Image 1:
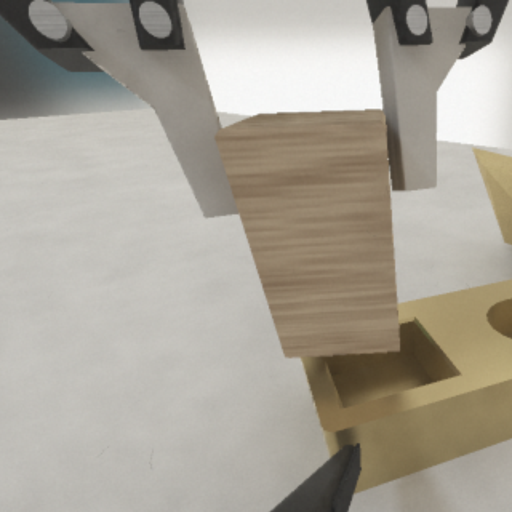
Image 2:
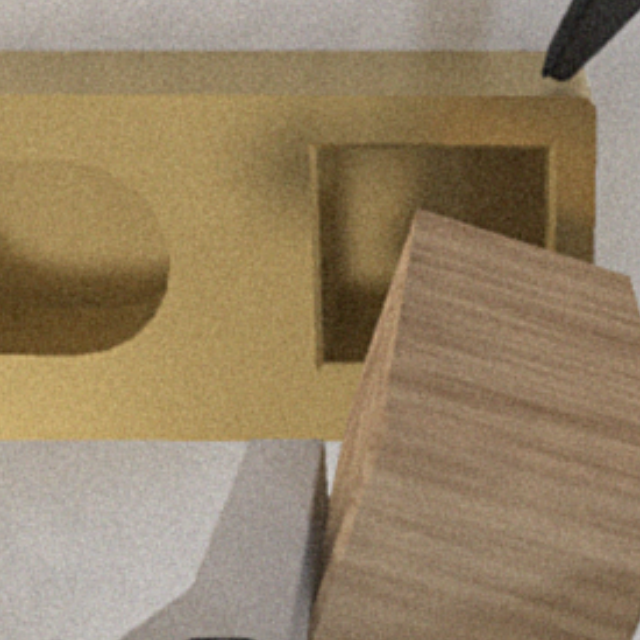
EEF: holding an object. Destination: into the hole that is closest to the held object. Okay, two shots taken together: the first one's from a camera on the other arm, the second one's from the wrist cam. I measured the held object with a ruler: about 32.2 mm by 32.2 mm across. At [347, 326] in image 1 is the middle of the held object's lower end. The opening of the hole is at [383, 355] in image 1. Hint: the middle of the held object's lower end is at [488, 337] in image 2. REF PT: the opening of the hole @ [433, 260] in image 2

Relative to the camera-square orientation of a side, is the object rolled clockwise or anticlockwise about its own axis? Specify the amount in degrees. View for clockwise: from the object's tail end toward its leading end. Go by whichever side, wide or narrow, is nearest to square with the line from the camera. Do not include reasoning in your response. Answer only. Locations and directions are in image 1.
Clockwise, 9.2°

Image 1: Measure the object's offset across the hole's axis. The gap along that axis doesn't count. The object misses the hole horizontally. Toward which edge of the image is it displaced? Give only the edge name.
left

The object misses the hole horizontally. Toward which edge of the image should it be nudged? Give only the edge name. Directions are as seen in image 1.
right

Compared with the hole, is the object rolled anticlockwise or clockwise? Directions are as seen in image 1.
Clockwise

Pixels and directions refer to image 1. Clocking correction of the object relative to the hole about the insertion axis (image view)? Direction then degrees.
CCW 18.7 deg

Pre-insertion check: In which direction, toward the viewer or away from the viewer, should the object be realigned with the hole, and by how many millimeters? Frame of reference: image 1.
Toward the viewer, 6.4 mm

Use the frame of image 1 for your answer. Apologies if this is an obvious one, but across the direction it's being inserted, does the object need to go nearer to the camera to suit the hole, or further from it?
nearer

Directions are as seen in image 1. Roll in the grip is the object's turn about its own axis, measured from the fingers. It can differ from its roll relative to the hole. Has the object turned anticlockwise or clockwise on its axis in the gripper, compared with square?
Clockwise
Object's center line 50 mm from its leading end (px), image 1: [315, 135]
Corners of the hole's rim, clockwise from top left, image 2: [315, 150], [549, 150], [547, 367], [322, 366]
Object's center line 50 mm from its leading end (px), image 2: [487, 570]
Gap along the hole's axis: 8.2 mm
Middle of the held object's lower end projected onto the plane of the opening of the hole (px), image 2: [488, 312]
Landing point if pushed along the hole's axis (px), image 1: [351, 348]

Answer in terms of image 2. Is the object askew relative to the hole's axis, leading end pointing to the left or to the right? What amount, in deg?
Left, 0.5°

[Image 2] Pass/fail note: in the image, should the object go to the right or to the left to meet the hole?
To the left

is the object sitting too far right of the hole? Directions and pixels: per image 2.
yes
